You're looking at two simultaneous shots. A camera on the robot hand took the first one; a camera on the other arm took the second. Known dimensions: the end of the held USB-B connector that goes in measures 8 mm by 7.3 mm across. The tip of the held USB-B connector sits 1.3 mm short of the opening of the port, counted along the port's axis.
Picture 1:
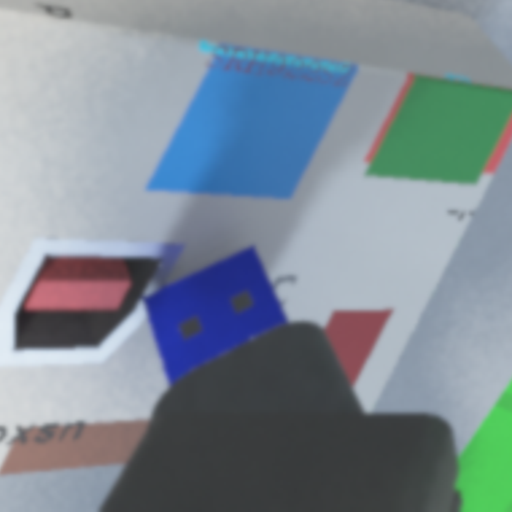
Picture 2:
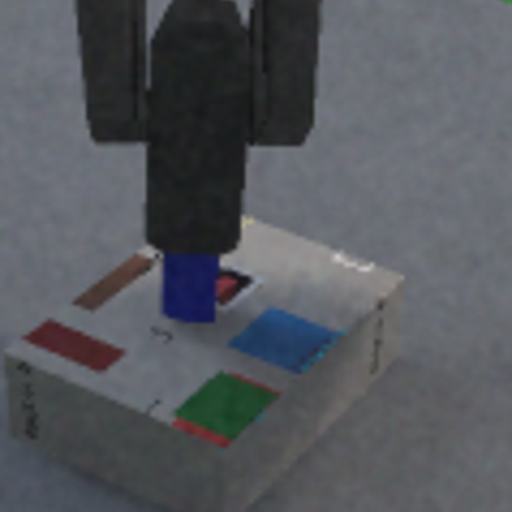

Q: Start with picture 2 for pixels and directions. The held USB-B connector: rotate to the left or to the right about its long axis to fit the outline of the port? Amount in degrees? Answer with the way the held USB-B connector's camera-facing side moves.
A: left, 36°

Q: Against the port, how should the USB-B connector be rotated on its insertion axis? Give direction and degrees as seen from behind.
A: Clockwise 36°

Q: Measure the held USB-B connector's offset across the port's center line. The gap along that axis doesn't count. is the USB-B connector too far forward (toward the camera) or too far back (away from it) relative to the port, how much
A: too far forward, 7.7 mm

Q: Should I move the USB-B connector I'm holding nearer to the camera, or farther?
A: I should move it farther.

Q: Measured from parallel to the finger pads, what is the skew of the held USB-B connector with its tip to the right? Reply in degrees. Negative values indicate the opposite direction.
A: -3

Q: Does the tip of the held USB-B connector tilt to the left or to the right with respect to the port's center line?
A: left

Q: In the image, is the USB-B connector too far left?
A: Yes
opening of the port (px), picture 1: [81, 302]
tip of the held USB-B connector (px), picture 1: [208, 304]
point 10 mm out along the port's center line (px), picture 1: [108, 400]
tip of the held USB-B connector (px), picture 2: [187, 306]
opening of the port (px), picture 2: [217, 283]
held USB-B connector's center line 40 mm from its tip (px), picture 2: [203, 36]
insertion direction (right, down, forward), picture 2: [-0.08, 0.74, 0.66]
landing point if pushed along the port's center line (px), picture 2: [187, 314]
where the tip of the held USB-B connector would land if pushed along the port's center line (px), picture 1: [203, 293]
